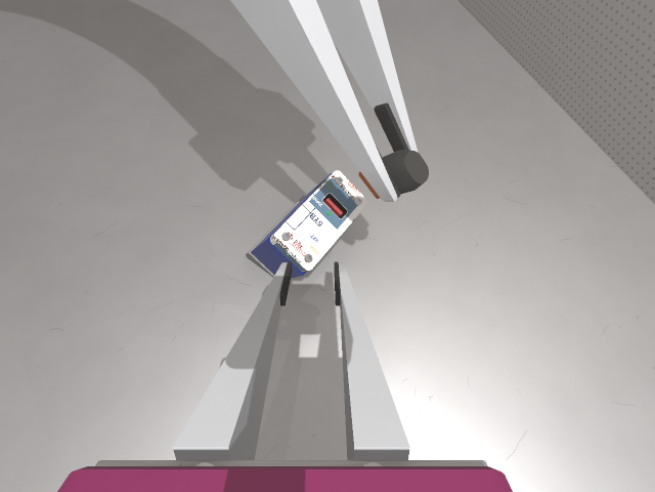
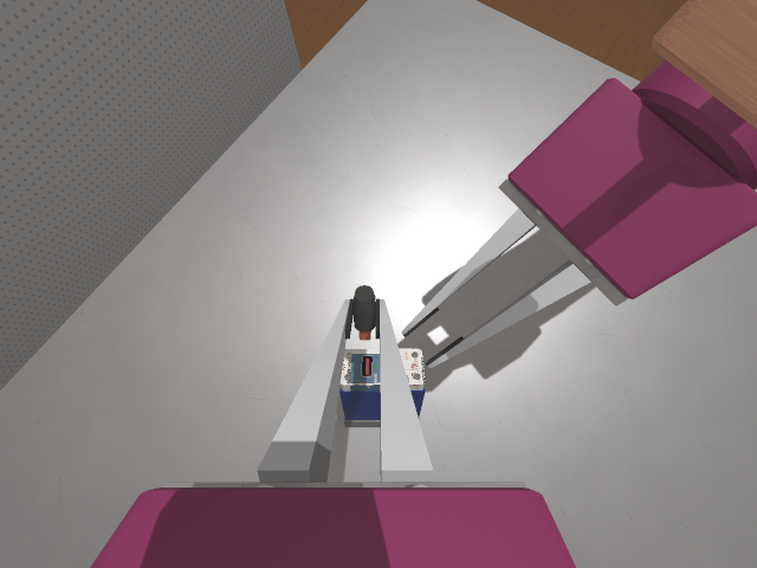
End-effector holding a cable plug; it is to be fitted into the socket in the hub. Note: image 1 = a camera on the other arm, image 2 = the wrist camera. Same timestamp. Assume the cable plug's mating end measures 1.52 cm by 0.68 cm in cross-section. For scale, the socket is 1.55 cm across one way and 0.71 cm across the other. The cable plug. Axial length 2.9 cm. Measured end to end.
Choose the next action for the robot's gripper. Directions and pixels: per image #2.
Tilt the cable plug's rear end 9° closer to the camera, pivoting on its tip. Then guide it straight in.
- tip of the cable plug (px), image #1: (371, 182)
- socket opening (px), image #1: (335, 206)
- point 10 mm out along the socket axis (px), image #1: (342, 201)
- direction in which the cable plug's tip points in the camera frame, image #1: [-0.49, 0.04, 0.87]
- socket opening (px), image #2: (367, 365)
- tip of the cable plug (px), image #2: (365, 331)
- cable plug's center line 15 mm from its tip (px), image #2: (364, 312)
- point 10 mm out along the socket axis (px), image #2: (366, 358)
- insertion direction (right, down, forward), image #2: [0.00, 0.69, 0.72]
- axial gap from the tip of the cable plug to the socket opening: 41.6 mm
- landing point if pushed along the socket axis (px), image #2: (367, 365)
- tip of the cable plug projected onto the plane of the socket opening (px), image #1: (335, 206)
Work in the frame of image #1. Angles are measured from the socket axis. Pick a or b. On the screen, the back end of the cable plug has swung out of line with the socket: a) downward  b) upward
a
